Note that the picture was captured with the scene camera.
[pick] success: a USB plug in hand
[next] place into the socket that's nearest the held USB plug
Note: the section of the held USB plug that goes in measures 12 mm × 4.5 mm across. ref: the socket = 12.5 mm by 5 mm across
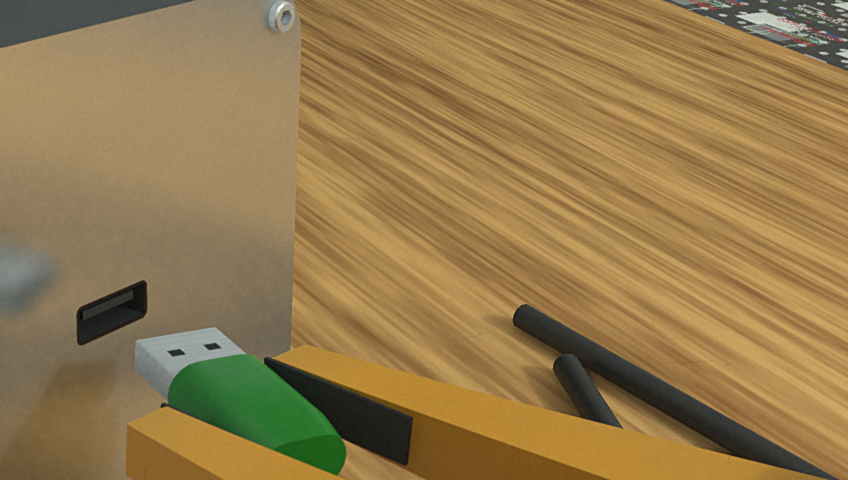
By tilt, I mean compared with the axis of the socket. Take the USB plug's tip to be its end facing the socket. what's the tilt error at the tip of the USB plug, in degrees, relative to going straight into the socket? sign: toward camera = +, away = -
-17.4°

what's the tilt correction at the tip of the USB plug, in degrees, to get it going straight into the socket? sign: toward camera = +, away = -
+17.4°

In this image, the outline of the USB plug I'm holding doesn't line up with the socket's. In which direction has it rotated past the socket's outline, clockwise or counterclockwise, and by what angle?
Clockwise, 3.6°.

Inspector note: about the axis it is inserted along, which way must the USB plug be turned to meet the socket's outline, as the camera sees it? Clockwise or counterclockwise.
counterclockwise

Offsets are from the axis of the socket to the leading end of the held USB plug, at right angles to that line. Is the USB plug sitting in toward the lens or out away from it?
in

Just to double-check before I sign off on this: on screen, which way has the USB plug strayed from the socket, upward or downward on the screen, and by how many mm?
Downward, 1 mm

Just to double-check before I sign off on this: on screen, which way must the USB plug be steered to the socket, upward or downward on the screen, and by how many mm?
Upward, 1 mm

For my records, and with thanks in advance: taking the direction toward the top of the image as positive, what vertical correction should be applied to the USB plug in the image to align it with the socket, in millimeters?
+1 mm

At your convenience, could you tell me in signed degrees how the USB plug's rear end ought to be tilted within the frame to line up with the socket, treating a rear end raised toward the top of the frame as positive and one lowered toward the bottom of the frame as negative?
+11.1°

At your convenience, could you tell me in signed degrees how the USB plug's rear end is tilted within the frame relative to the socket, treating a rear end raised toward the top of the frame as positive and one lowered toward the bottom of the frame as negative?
-11.1°
